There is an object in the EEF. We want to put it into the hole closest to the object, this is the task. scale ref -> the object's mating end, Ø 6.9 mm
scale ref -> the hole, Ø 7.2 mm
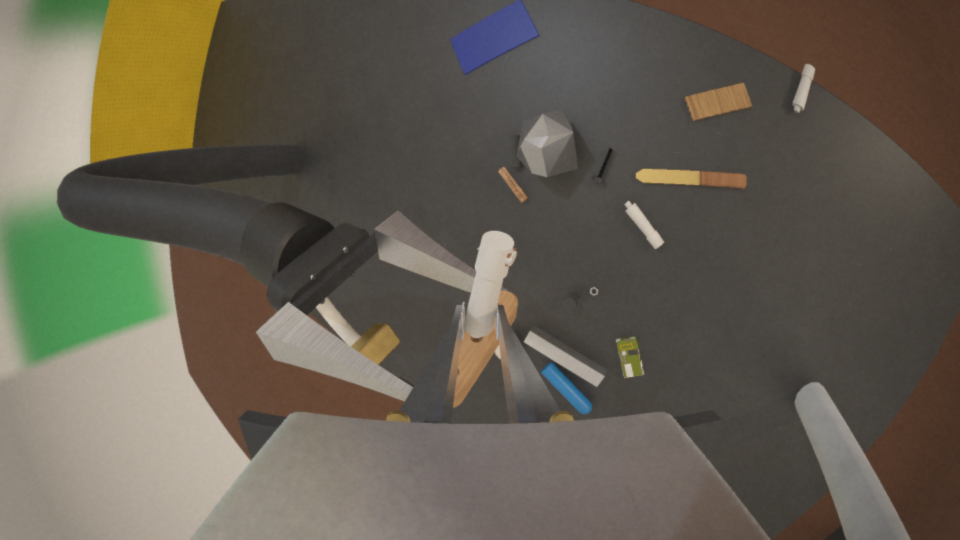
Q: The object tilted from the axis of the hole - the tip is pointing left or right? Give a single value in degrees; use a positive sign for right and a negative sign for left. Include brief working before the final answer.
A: Tip at [476, 333]
50 mm back along its center line: [493, 261]
If it were straight, that would be at [475, 260]
The difference has a component of 18.1 px right
At about 2.33 px/mm, that's 18.1 / 2.33 = 7.8 mm
Its tail end leans asin(7.8 / 50) = 9° that way, so its tip points left
So: -9
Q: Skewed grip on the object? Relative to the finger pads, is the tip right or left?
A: Left
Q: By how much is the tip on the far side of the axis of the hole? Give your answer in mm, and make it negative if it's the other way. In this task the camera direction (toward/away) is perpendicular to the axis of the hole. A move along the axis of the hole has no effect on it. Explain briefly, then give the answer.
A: Tip at [476, 333], hole at [476, 337]
Gap along the axis ≈ 12.1 mm
Pushed straight in, it lands at [476, 346]
Its miss has a component of 9.0 px towards the camera
Scale that way ≈ 1.43 px/mm
Offset = 9.0 / 1.43 = 6.3 mm
So: -6.3
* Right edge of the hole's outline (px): [483, 337]
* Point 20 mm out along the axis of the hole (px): [476, 314]
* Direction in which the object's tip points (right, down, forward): [-0.16, 0.74, 0.66]
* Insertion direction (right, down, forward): [0.00, 0.74, 0.67]
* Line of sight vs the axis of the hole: 37°
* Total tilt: 9°
